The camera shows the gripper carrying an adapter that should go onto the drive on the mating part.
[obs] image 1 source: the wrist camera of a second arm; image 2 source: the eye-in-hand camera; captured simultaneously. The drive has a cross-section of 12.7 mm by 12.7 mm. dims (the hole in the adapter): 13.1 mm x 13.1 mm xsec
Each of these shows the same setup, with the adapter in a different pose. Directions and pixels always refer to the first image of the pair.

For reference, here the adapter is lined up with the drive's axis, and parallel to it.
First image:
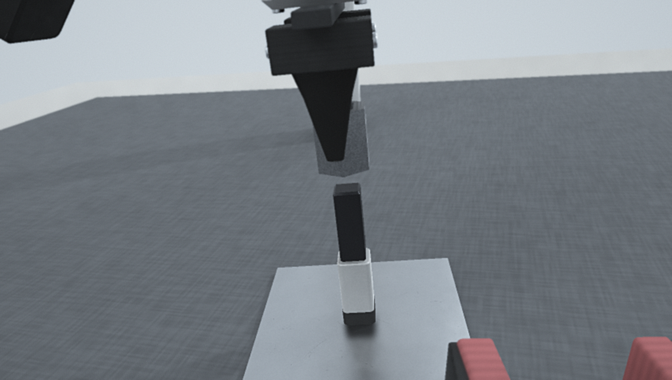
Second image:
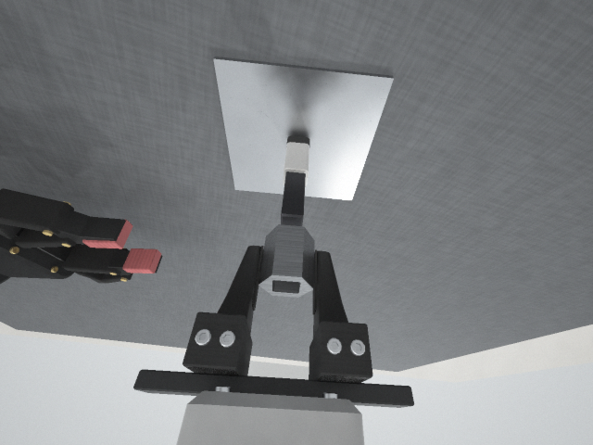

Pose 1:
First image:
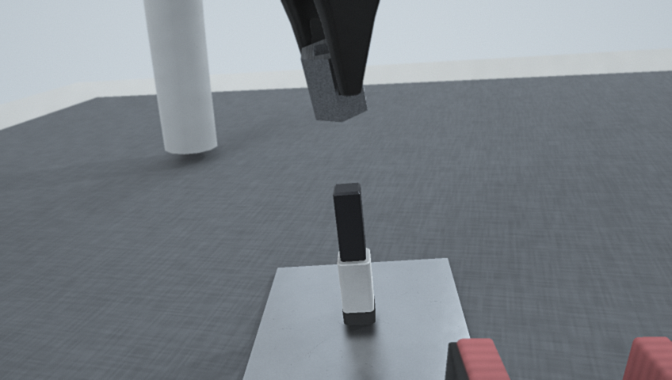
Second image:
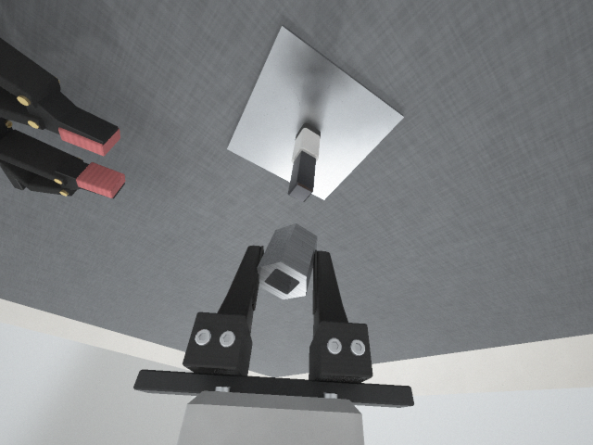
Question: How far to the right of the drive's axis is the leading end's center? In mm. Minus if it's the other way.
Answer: 1.3
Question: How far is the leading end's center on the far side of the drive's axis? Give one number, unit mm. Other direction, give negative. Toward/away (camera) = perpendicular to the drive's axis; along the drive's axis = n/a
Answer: 1.9
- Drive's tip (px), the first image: (346, 187)
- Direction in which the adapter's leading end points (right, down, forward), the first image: [0.20, 0.80, 0.56]

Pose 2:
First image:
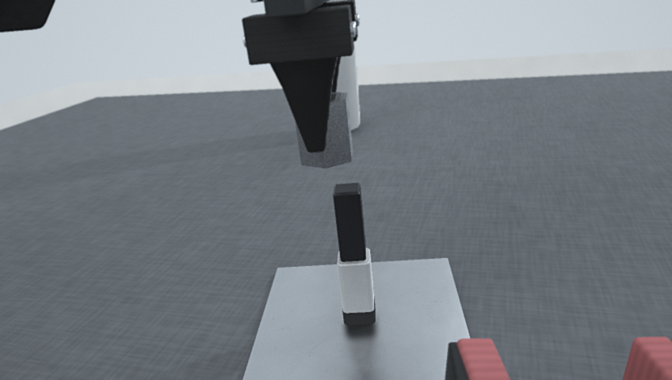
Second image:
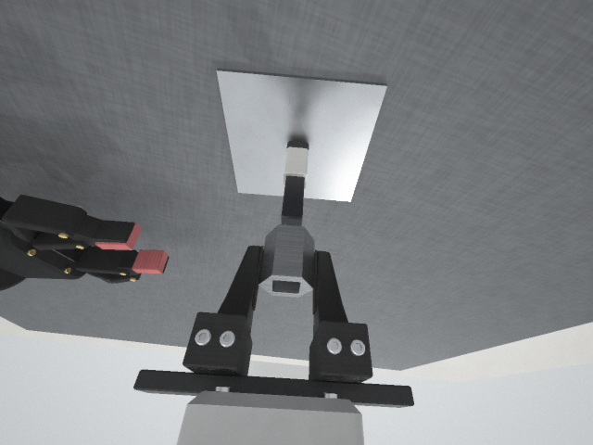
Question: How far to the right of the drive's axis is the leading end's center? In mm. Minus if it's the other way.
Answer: -7.4
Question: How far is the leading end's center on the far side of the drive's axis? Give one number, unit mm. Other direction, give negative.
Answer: 0.9
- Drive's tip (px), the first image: (346, 187)
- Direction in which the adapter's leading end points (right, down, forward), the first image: [0.10, 0.92, 0.38]

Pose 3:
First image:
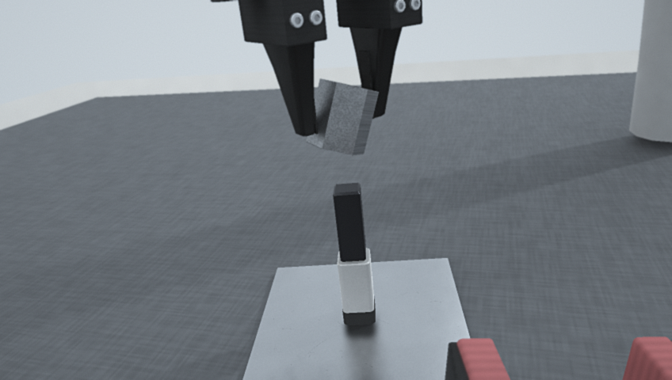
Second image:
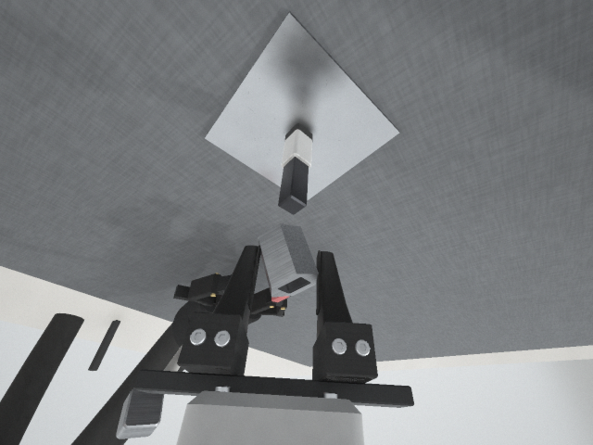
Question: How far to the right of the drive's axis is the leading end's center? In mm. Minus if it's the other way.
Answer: -3.4
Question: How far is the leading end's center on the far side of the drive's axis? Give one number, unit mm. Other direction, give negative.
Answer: -4.4
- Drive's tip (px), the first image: (346, 187)
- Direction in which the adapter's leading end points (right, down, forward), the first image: [-0.22, 0.95, 0.22]

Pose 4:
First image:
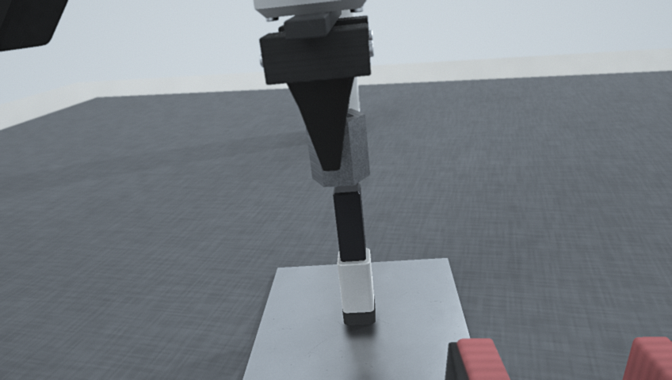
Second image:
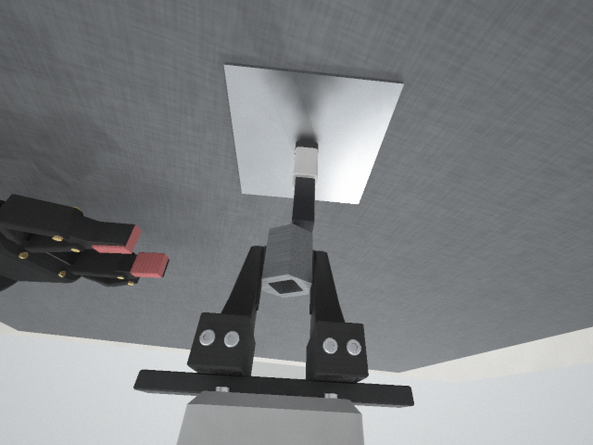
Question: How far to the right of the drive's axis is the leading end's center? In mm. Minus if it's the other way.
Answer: -2.1
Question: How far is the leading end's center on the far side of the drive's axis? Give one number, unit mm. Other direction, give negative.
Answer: -6.2
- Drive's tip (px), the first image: (346, 187)
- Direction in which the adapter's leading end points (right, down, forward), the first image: [0.10, 0.92, 0.38]
